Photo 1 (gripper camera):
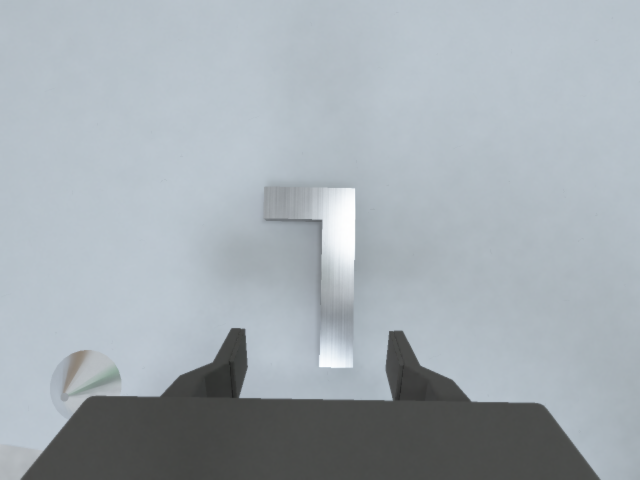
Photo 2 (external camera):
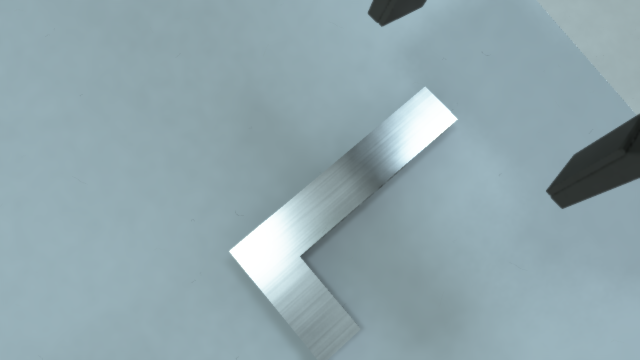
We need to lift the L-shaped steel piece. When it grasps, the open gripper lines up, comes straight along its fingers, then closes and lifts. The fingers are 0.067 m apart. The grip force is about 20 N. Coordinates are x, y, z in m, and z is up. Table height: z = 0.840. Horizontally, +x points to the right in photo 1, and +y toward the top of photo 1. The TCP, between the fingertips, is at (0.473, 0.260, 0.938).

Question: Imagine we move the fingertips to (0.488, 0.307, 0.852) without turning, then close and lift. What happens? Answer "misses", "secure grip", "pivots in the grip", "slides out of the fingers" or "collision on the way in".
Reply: secure grip

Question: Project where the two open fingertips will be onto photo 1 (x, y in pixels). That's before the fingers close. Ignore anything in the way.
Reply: (291, 255) and (383, 257)

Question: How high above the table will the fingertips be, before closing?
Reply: 0.012 m

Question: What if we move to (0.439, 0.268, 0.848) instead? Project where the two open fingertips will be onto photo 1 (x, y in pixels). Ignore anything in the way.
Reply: (224, 309) and (316, 310)

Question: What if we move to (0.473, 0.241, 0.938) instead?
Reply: (246, 388) and (387, 390)

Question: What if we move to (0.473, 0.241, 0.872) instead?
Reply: (266, 354) and (368, 355)

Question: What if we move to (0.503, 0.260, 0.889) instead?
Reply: (311, 329) and (419, 331)

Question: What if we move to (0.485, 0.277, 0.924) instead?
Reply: (274, 307) and (403, 309)

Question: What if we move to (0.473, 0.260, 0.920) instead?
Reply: (253, 340) and (380, 342)

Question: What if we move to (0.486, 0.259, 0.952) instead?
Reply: (269, 358) and (422, 360)

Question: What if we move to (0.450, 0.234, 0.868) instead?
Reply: (232, 364) and (332, 366)
